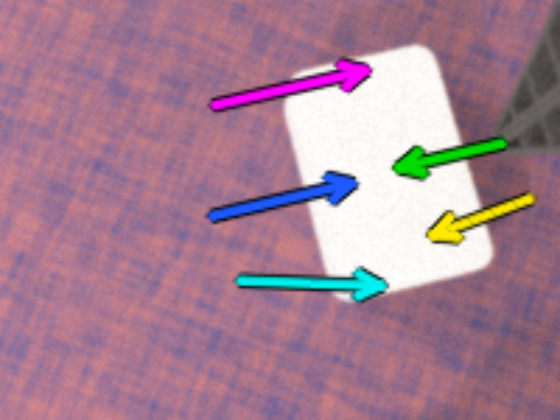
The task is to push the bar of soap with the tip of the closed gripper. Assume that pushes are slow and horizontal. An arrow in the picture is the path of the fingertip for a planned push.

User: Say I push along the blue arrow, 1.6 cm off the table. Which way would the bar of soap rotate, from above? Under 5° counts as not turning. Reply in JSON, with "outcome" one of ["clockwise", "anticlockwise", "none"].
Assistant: {"outcome": "none"}
